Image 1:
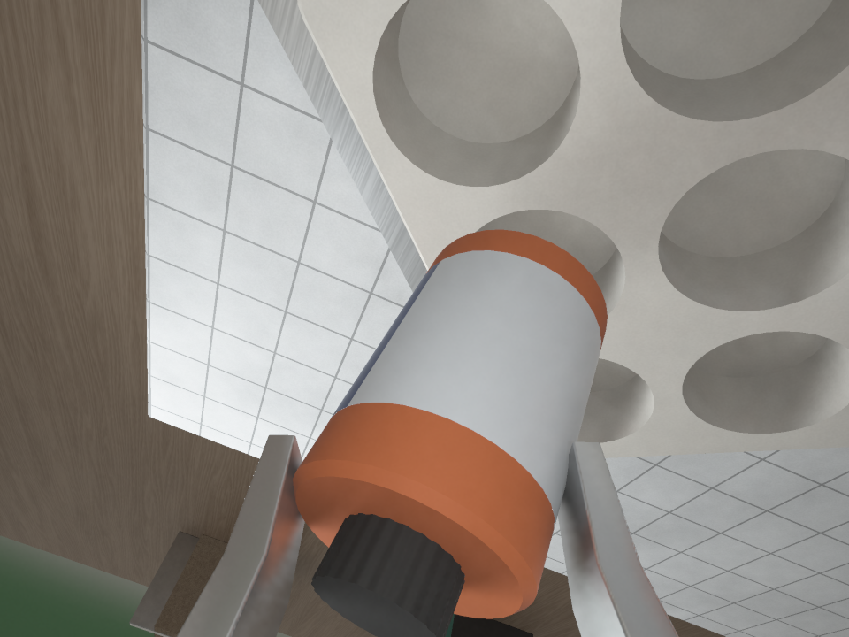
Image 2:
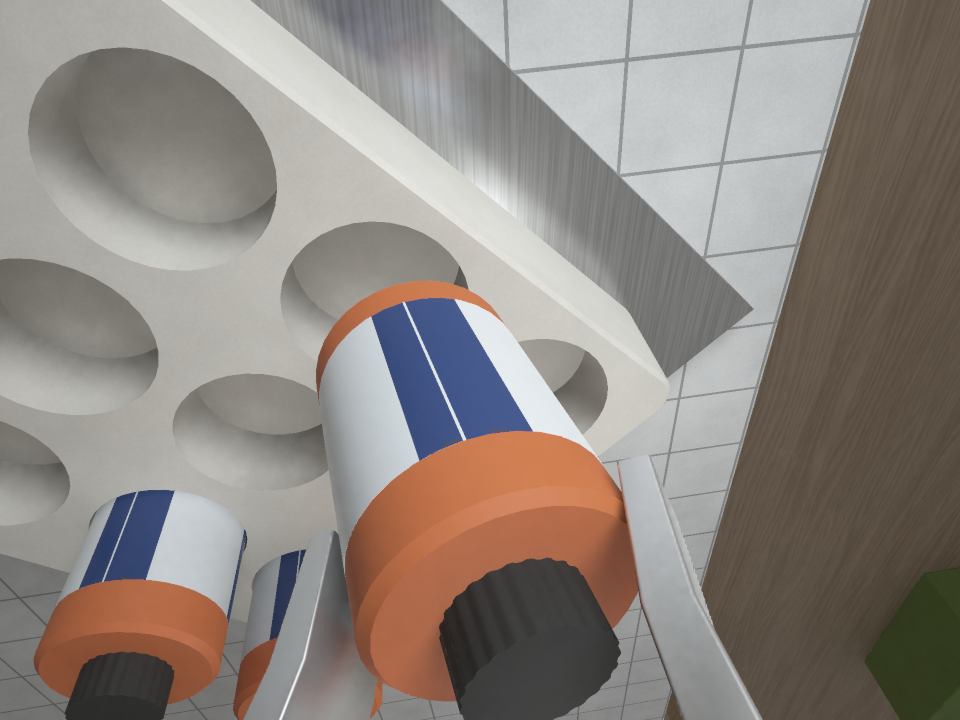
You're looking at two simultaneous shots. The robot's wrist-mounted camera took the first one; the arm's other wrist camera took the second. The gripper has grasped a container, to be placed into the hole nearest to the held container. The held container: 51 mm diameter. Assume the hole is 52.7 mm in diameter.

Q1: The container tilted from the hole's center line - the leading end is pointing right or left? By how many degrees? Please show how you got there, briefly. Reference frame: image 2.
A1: Leading end at (415,366)
50 mm back along its center line: (469,501)
If it were straight, that would be at (427,524)
The difference has a component of 41.8 px right
At about 5.06 px/mm, that's 41.8 / 5.06 = 8.3 mm
Its tail end leans asin(8.3 / 50) = 10° that way, so its leading end points left
Final answer: 10° left
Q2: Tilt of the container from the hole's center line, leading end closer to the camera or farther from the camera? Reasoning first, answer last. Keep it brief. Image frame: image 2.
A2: Leading end at (415,366)
50 mm back along its center line: (469,501)
If it were straight, that would be at (427,524)
The difference has a component of 16.0 px closer to the camera
At about 3.21 px/mm, that's 16.0 / 3.21 = 5.0 mm
Its tail end leans asin(5.0 / 50) = 6° that way, so its leading end points farther from the camera
Final answer: Farther
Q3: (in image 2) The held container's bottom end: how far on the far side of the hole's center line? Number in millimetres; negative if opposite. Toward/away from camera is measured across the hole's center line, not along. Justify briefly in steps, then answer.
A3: Image 2: leading end at (415,366), hole at (377,307)
Image 1: leading end at (514,303), hole at (537,280)
Let g be the gap along the axis, d the offset away from image 2's camera, and s the offset to the right in image 2
s ≈ 9.6 mm
In image 2 it looks 15.4 mm out along the axis: 0.55 g + 0.84 d - 0.04 s = 15.4
In image 1 it looks 6.8 mm out along the axis: 0.63 g - 0.66 d - 0.41 s = 6.8
Solving: g = 21.8 mm, d = 4.5 mm
Final answer: 4.5
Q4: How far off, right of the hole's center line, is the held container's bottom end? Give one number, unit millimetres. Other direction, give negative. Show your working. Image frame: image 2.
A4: Leading end at (415,366), hole at (377,307)
Gap along the axis ≈ 21.8 mm
Pushed straight in, it lands at (411,319)
Its miss has a component of 33.8 px right
Scale that way ≈ 3.53 px/mm
Offset = 33.8 / 3.53 = 9.6 mm
Final answer: 9.6
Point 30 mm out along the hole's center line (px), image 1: (531,348)
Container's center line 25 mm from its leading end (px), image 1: (486,365)
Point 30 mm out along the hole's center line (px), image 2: (377,375)
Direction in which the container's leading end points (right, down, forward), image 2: [-0.30, -0.52, 0.80]
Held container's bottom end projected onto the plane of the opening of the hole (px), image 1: (521,257)
